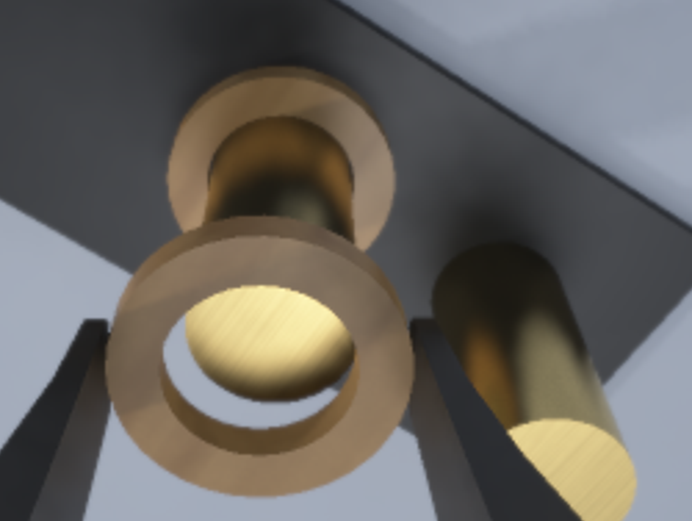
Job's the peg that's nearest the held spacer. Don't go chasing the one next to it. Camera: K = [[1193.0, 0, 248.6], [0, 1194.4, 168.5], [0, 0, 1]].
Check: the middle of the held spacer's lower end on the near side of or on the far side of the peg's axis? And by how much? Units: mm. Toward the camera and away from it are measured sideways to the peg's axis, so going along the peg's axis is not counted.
Near side, 1 mm
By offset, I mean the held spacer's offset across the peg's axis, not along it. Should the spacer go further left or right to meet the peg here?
right
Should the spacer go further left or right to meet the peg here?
right
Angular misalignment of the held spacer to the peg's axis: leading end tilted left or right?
Left
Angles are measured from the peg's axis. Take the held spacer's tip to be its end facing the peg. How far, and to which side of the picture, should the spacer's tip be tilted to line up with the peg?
2° to the right
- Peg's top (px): [273, 329]
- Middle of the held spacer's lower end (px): [259, 347]
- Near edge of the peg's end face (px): [278, 251]
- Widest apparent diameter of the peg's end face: 176 px
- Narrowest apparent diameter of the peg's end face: 151 px
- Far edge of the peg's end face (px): [268, 403]
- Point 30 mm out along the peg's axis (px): [263, 519]
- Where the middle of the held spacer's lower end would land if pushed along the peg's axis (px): [261, 324]
